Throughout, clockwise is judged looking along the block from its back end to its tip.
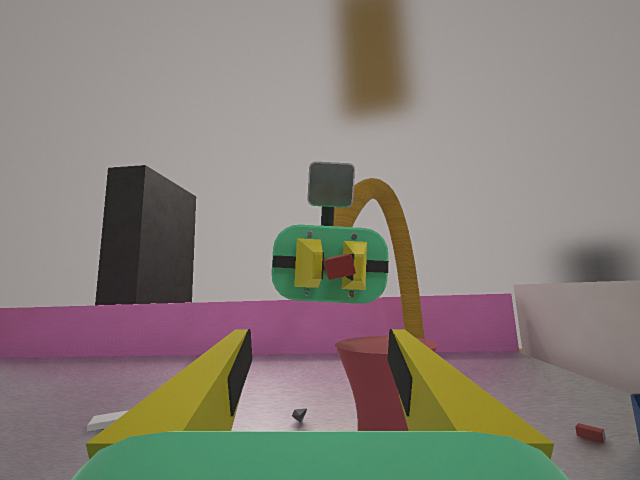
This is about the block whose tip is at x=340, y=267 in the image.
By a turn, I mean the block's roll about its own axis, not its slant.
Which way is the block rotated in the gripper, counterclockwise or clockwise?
Clockwise
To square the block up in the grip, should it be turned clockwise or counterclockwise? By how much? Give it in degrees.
Counterclockwise, 16°
